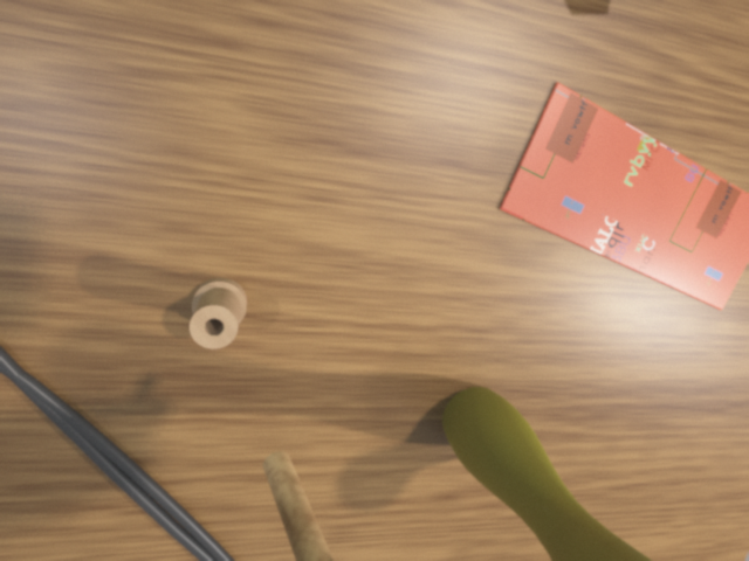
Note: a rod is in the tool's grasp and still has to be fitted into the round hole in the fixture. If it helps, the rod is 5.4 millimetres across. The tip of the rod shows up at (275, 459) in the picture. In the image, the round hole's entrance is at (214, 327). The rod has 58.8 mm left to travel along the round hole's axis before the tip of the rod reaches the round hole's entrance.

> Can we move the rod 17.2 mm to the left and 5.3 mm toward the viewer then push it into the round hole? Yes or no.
No. Tilt the rod's rear end 15° to the left and 8° toward the viewer, pivoting on its tip. Then make that move, and slide it straight in.
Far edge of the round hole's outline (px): (213, 336)
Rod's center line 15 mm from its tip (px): (298, 520)
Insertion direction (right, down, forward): [-0.23, -0.25, 0.94]
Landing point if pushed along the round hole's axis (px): (269, 346)
